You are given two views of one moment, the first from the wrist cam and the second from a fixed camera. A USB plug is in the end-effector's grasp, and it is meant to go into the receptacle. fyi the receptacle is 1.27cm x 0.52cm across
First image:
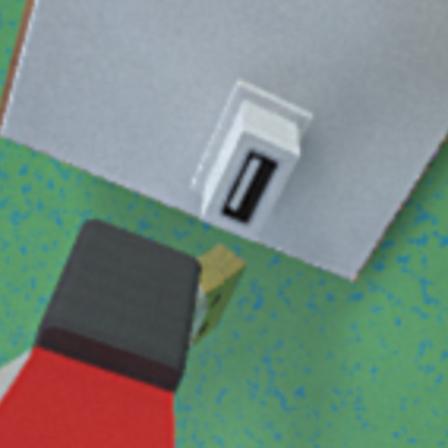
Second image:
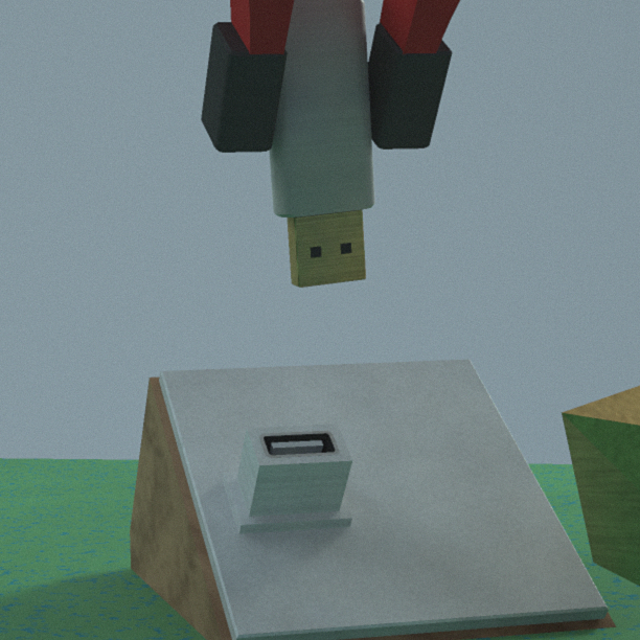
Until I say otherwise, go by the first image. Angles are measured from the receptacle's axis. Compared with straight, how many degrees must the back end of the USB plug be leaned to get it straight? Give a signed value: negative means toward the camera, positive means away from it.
+6°

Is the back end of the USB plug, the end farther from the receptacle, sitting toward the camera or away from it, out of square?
Toward the camera

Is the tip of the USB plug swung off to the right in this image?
Yes.

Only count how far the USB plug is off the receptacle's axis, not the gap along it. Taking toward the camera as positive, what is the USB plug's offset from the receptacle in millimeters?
2.0 mm

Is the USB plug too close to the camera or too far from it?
Too close

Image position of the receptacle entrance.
(249, 188)

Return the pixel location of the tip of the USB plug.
(218, 287)

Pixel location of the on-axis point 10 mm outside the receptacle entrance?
(248, 217)

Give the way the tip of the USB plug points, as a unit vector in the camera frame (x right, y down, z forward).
[0.44, -0.48, 0.76]

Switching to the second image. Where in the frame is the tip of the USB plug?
(328, 282)

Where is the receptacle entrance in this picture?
(299, 444)

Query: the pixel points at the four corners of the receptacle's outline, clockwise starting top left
(262, 436), (328, 433), (336, 452), (269, 455)

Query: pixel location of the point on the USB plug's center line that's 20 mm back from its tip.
(321, 163)

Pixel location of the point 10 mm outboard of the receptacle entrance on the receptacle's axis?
(308, 403)

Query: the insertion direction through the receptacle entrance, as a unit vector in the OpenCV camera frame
[-0.09, 0.76, 0.65]

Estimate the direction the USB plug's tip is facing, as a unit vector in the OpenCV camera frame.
[0.09, 0.97, 0.23]

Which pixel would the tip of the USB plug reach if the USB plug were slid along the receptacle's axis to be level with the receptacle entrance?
(295, 428)

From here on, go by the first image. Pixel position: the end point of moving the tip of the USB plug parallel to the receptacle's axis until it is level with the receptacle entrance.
(226, 175)

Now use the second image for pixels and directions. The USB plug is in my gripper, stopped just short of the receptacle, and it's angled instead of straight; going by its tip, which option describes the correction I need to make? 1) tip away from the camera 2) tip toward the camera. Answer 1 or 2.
1

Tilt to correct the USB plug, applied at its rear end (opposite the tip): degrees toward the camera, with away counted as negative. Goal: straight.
24°

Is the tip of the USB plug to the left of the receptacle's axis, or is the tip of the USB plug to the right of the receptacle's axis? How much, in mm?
Left, 1.2 mm

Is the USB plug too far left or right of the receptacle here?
left
